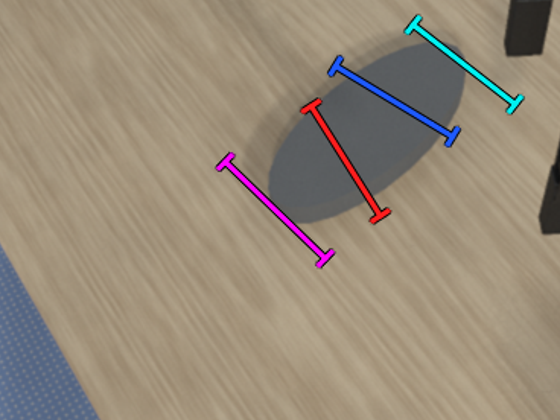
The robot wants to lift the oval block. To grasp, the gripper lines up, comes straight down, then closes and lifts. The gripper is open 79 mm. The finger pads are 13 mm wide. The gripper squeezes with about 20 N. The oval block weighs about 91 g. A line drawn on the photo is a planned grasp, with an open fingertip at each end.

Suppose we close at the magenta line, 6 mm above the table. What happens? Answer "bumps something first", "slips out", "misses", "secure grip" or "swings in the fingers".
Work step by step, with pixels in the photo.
Open fingertips: [225, 161] and [325, 258]
Way in: clear.
The fingers overlap it by 10 mm from their tips.
They meet a corner or a slope.
That's too steep for friction to hold.
Answer: slips out
